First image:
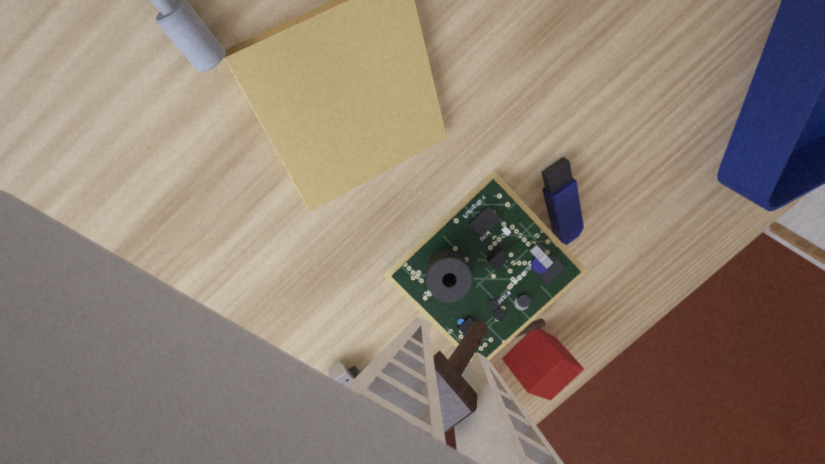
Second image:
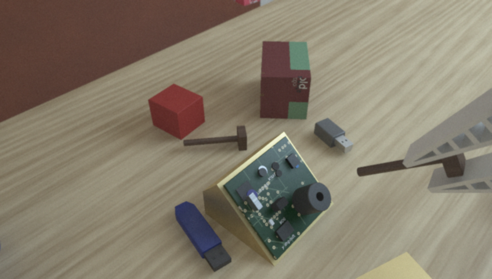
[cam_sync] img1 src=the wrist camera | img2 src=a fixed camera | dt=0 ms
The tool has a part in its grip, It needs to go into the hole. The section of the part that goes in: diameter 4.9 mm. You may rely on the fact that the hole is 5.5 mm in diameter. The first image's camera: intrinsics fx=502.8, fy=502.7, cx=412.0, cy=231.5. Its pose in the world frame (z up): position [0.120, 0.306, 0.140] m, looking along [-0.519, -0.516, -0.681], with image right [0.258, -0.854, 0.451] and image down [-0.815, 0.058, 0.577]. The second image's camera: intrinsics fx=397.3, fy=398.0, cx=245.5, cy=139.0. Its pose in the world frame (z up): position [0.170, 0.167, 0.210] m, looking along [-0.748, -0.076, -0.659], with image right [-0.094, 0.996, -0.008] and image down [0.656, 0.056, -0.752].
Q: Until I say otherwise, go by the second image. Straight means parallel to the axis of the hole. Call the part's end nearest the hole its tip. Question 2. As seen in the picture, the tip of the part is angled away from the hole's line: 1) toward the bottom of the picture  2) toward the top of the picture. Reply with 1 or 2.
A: 2
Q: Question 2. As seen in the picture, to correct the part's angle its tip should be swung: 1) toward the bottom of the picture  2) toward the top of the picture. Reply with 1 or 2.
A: 1
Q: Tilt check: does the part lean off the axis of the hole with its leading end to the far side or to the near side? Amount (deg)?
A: 19° to the near side
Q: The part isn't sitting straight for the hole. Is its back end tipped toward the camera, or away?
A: Away
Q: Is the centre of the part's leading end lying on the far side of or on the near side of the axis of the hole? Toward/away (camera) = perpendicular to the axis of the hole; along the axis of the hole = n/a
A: Near side
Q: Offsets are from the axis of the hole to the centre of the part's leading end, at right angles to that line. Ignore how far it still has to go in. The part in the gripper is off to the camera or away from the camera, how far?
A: To the camera, 4.2 mm.
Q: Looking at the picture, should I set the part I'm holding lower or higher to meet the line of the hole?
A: lower
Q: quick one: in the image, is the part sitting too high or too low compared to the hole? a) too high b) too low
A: a
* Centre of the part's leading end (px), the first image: (480,328)
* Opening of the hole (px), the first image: (449,280)
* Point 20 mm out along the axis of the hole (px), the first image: (453,294)
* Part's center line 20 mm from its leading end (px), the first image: (463,353)
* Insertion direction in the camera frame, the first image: [0.00, -0.16, 0.99]
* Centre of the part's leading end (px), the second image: (358,172)
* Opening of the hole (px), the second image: (320,196)
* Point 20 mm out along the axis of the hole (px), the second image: (342,190)
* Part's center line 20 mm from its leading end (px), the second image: (396,165)
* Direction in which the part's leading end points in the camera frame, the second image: [-0.75, 0.21, 0.62]
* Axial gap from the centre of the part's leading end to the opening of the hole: 40.2 mm
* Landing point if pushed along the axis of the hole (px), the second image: (311,187)
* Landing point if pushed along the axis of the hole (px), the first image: (466,292)
